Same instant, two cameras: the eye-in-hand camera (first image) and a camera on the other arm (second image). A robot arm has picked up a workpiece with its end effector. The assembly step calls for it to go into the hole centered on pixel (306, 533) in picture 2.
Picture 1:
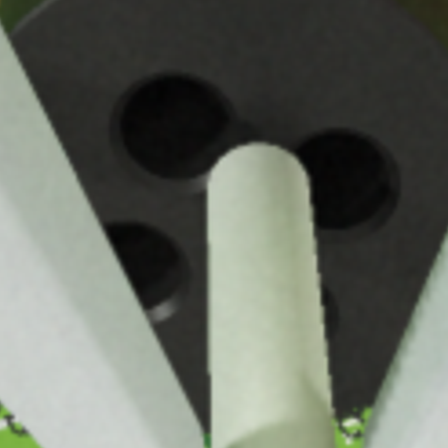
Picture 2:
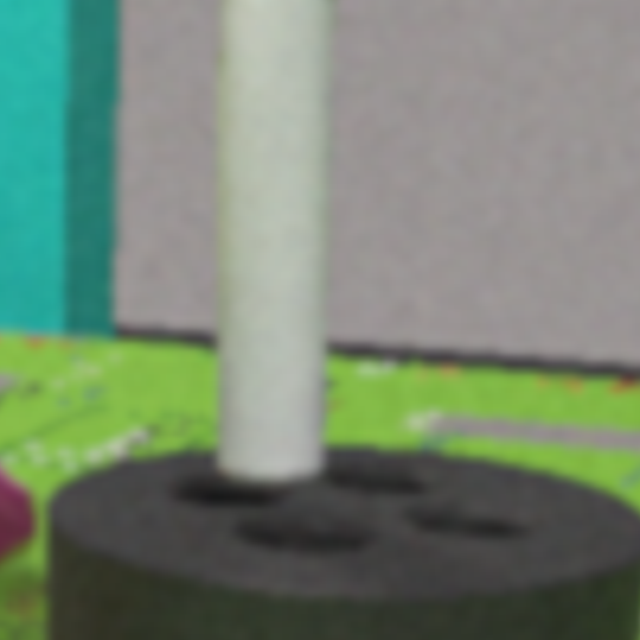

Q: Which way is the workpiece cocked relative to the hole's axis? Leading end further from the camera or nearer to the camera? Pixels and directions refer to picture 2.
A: Nearer

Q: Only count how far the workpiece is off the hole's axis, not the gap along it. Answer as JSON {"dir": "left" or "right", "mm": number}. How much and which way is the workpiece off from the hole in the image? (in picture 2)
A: {"dir": "left", "mm": 5}

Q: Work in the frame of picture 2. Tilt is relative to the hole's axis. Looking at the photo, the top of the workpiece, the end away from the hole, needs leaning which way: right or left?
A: right

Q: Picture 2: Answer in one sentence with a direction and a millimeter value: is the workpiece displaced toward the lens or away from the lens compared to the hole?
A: It is displaced 11 mm away from the lens.

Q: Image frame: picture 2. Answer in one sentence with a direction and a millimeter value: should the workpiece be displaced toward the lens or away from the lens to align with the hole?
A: It should be displaced 11 mm toward the lens.
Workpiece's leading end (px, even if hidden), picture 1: (258, 186)
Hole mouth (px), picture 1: (175, 135)
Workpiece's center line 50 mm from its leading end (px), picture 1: (271, 415)
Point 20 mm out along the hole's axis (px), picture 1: (166, 212)
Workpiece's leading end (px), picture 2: (269, 471)
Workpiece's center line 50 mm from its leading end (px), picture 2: (276, 69)
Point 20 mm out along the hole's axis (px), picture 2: (315, 376)
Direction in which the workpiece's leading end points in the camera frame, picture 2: [0.02, 0.95, 0.33]
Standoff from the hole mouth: 5 mm
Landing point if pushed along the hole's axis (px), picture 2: (267, 510)
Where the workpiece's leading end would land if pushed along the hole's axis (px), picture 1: (258, 167)

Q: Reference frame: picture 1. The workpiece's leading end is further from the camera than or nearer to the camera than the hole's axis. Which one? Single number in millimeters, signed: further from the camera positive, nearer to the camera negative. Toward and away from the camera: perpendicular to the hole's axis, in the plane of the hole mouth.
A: 4
